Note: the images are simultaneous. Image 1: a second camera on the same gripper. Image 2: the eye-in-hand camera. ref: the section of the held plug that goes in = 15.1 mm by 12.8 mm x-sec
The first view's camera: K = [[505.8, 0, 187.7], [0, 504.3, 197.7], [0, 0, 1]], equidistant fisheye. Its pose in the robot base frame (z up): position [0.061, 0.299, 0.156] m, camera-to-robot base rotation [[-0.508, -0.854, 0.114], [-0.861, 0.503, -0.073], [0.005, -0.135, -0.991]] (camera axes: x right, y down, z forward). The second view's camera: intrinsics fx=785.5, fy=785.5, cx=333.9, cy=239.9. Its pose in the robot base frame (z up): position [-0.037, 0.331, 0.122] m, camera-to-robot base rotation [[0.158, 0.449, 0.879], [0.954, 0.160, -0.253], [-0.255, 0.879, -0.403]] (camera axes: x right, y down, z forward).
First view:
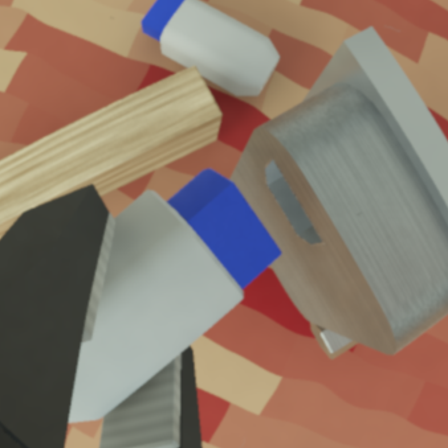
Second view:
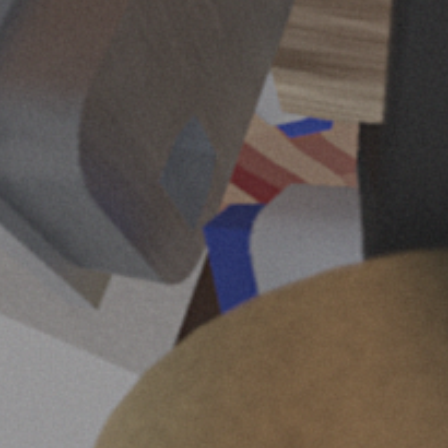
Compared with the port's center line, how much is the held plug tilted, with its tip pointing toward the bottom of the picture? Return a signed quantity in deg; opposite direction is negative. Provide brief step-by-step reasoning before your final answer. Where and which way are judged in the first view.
Tip at (239, 205)
20 mm back along its center line: (139, 291)
If it were straight, that would be at (125, 271)
The difference has a component of 24.6 px toward the bottom of the picture
At about 6.61 px/mm, that's 24.6 / 6.61 = 3.7 mm
Its back end leans asin(3.7 / 20) = 11° that way, so its tip points toward the top of the picture
So: -11
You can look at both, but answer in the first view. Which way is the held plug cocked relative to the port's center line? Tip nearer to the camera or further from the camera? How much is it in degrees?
0 degrees
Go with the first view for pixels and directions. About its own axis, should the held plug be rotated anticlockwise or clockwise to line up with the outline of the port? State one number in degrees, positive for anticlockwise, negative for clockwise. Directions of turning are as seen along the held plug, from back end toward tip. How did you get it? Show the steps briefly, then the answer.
Across its tip, its midline runs from (213, 169) to (261, 237)
Matched to the port, that would run from (206, 168) to (271, 241)
So it's rolled about 34° clockwise
So: 34
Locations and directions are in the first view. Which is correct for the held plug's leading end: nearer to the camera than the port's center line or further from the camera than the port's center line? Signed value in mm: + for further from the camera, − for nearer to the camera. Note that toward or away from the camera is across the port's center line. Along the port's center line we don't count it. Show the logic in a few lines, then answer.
The first view: tip at (239, 205), port at (289, 205)
The second view: tip at (234, 252), port at (191, 170)
Let g be the gap along the axis, d the offset away from the first view's camera, and s the offset downward in the first view
s ≈ -4.4 mm
In the first view it looks 6.6 mm out along the axis: 0.97 g + 0.24 d + 0.01 s = 6.6
In the second view it looks 11.2 mm across the axis (down is positive): -0.87 d - 0.49 s = 11.2
Solving: g = 9.4 mm, d = -10.4 mm
So: -10.4
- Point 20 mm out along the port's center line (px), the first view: (191, 264)
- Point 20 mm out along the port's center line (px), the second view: (315, 189)
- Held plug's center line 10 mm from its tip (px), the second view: (292, 258)
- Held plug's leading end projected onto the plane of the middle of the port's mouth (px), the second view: (178, 242)
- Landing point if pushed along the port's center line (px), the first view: (289, 174)
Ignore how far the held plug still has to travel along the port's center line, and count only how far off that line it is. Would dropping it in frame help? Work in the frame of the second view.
No
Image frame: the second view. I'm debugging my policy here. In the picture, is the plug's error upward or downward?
Downward
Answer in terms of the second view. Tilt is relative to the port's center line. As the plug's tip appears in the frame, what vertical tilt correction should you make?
Tip tilted up
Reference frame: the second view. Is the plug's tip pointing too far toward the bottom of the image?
Yes
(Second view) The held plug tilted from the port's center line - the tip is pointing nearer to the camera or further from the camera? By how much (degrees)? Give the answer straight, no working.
10 degrees further
